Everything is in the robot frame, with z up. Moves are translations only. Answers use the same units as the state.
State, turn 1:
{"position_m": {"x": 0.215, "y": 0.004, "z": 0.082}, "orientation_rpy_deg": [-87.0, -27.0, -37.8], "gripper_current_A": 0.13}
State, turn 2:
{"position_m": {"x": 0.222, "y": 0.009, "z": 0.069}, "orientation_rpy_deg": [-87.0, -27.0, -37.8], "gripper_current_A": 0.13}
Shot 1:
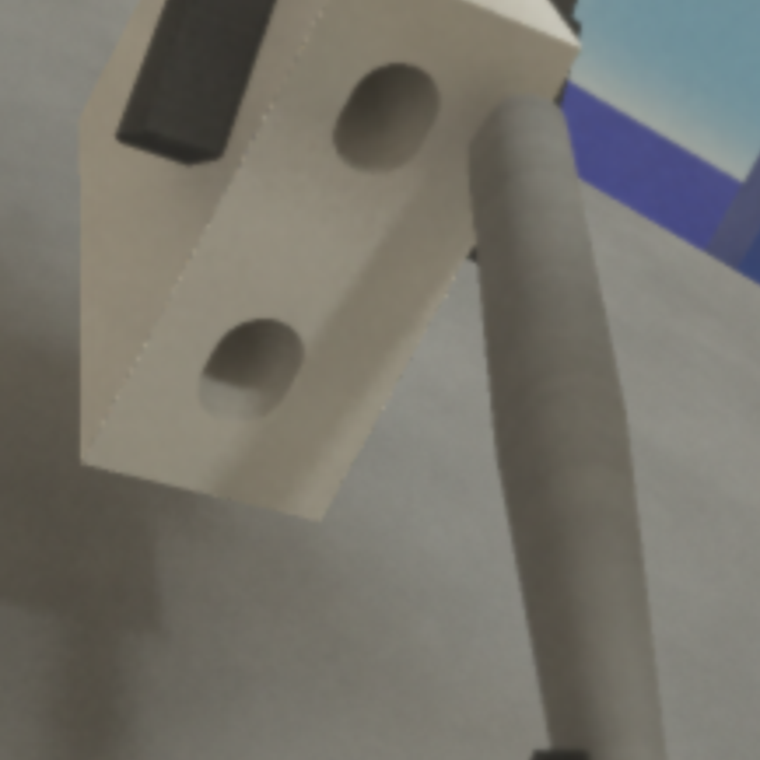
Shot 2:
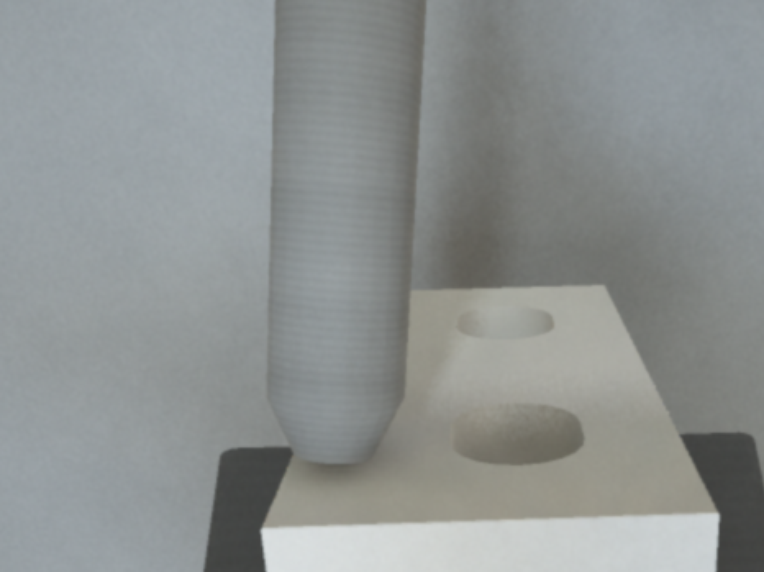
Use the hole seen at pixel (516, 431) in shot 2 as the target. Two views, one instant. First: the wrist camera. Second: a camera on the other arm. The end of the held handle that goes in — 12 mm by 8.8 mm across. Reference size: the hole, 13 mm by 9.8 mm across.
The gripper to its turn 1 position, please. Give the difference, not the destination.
{"x": -0.007, "y": -0.005, "z": 0.013}
